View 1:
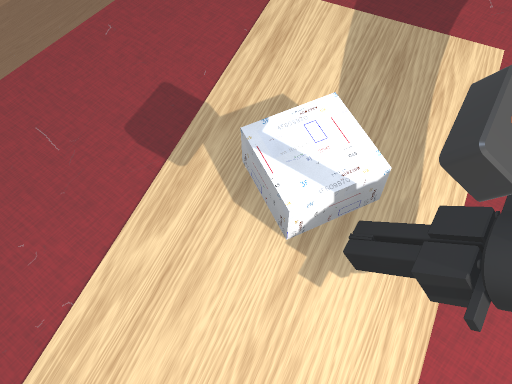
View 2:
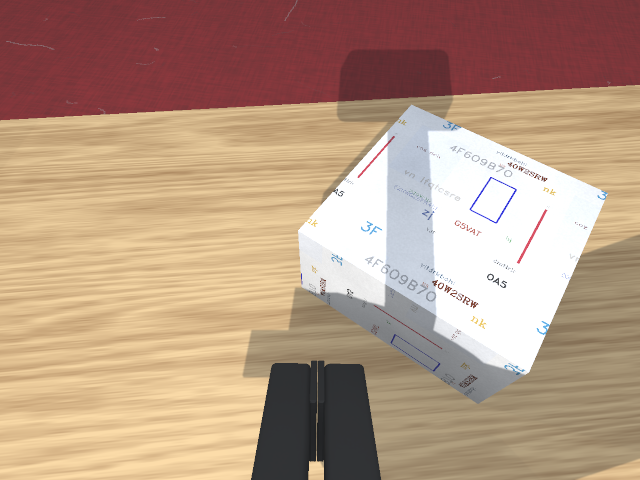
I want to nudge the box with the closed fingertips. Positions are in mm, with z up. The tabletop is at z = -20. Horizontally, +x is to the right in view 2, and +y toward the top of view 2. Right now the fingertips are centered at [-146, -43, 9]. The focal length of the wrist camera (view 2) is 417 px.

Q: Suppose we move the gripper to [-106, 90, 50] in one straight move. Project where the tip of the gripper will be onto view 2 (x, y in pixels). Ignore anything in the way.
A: [413, 31]

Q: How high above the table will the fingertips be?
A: 70 mm

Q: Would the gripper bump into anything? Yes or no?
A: Yes

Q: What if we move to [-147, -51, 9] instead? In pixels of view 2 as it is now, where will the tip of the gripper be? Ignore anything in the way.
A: [313, 414]

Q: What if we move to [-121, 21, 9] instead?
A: [378, 226]
